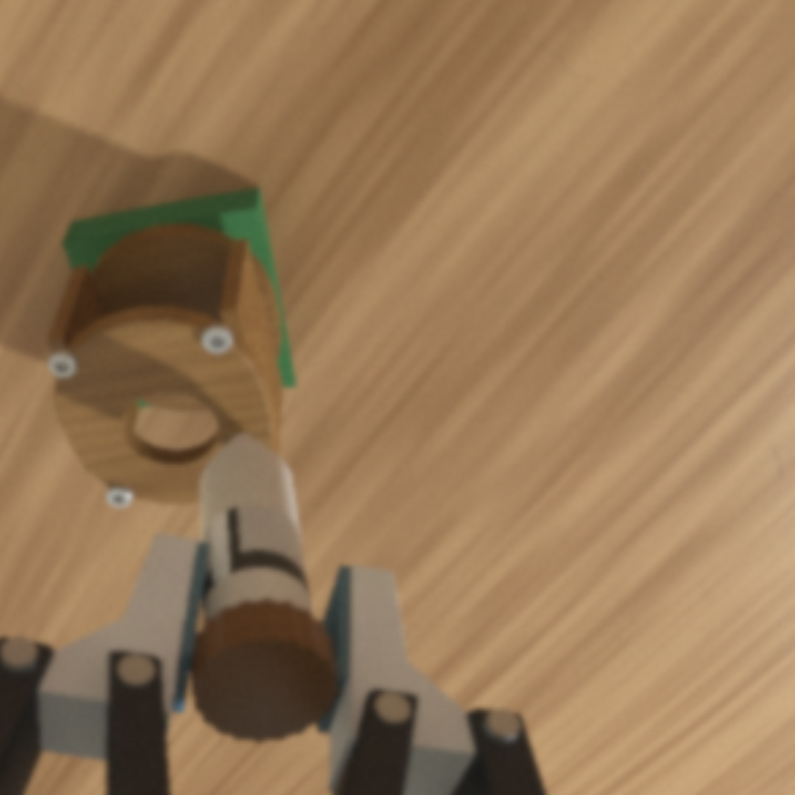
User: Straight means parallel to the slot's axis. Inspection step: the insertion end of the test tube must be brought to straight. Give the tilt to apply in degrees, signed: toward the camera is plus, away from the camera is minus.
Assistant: 12°

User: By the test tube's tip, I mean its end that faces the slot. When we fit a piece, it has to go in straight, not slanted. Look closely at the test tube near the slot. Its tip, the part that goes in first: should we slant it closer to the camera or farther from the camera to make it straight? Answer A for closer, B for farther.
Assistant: A

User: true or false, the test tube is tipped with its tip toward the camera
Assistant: false

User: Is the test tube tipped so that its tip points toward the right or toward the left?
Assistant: Its tip points toward the left.

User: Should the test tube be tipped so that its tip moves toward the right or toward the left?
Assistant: Its tip should move toward the right.

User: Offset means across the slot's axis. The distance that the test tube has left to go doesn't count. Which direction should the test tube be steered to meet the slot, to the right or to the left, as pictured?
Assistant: It should be steered to the left.

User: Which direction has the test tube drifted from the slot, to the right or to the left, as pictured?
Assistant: It has drifted to the right.

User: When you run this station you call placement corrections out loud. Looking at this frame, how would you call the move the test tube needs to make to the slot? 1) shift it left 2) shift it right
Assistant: 1
